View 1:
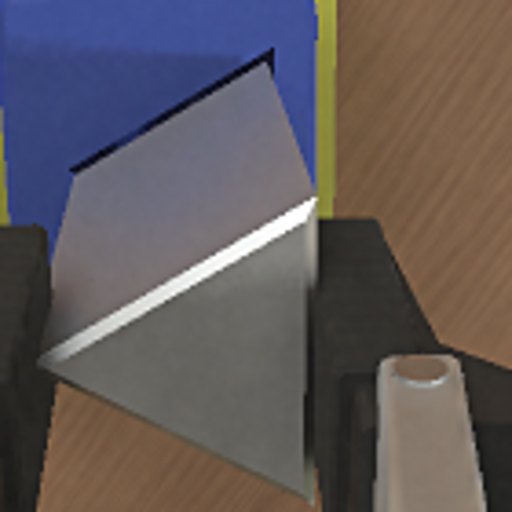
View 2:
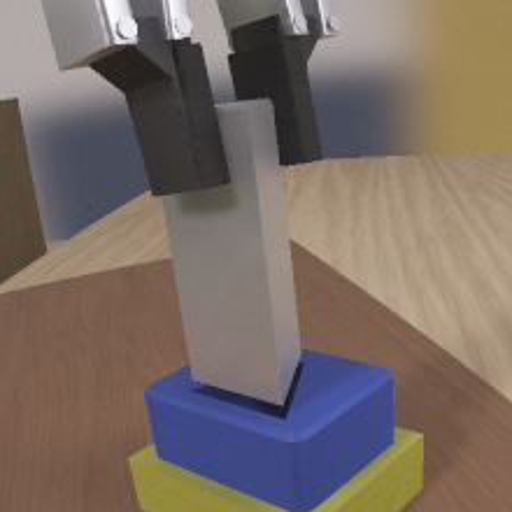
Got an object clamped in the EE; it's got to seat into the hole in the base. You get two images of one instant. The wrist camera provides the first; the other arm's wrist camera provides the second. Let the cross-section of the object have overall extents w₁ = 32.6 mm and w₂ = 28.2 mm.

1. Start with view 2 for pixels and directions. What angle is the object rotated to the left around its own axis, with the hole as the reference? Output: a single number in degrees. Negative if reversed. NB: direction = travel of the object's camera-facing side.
0.0
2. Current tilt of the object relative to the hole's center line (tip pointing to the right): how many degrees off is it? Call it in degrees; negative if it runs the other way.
0.4
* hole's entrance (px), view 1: (205, 167)
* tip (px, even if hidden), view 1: (202, 171)
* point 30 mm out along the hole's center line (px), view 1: (208, 225)
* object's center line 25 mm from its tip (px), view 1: (206, 219)
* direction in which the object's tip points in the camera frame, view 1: [-0.04, -0.33, 0.94]
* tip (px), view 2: (259, 382)
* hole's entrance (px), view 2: (259, 389)
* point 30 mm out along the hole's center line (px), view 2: (246, 284)
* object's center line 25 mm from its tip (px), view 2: (247, 295)
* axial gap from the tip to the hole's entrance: 1.9 mm
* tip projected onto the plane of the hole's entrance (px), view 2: (259, 388)
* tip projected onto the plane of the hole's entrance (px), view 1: (202, 167)
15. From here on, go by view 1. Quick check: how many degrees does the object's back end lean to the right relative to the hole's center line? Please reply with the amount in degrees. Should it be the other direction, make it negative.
0.5
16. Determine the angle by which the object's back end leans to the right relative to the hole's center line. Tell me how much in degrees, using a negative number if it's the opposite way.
0.5
